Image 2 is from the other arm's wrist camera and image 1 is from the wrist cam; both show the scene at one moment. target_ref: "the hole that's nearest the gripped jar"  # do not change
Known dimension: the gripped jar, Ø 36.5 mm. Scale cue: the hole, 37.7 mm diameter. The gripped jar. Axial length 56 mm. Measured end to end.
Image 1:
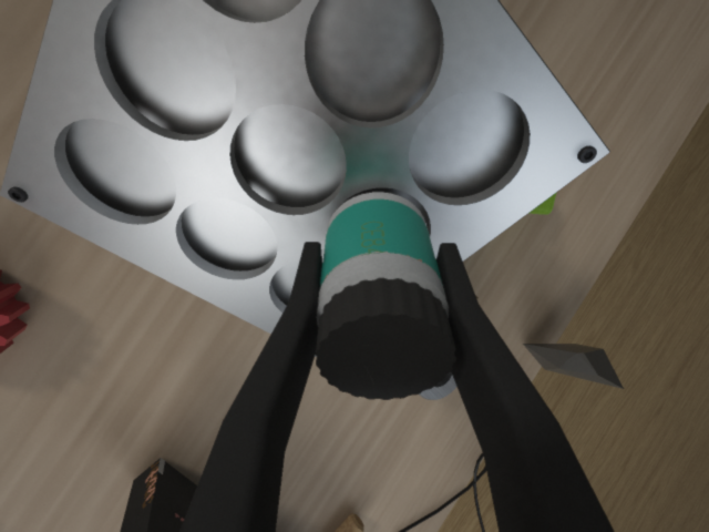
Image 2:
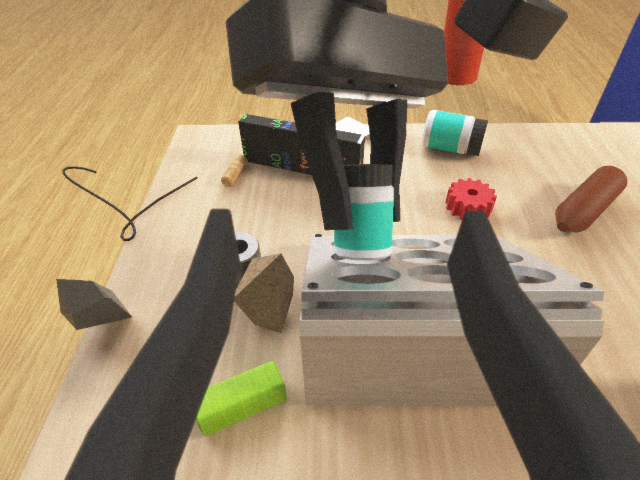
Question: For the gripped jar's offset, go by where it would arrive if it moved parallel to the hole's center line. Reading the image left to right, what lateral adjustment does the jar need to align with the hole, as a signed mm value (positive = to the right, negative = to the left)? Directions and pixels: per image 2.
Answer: -1.4 mm
